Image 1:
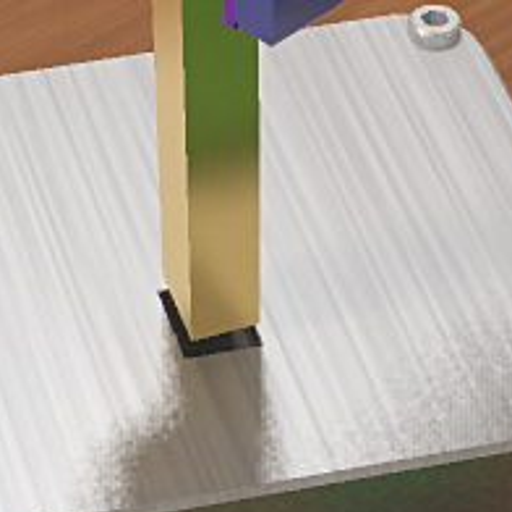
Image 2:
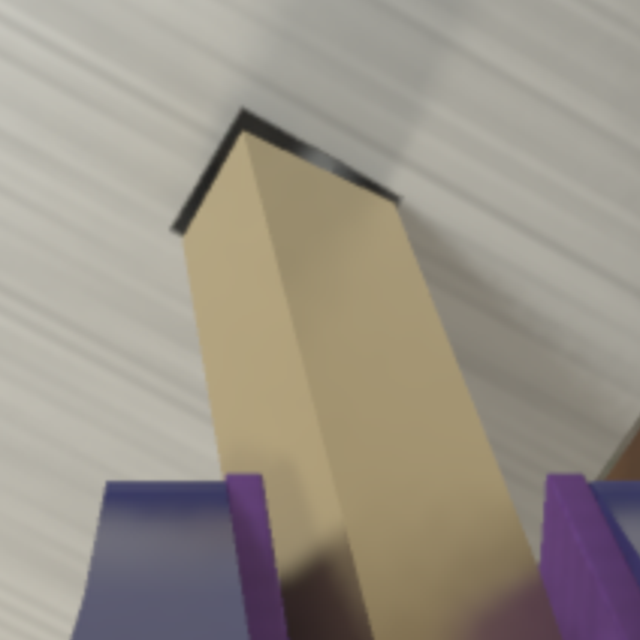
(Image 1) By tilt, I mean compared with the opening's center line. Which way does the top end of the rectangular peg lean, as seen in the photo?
Left

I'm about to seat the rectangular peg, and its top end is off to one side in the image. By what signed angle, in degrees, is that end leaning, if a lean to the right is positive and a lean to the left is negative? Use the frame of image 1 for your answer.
-2°

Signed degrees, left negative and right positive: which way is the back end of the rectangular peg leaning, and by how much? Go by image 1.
-2°

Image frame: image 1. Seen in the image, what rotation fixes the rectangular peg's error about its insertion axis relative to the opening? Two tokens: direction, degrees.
clockwise 2

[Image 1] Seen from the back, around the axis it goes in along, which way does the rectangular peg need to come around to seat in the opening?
Clockwise

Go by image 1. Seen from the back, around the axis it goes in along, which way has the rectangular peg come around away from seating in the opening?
Counterclockwise

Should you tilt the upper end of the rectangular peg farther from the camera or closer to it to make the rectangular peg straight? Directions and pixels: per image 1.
farther

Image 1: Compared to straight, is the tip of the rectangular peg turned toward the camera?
No

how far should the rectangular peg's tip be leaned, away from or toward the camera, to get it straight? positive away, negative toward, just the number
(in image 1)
-6°
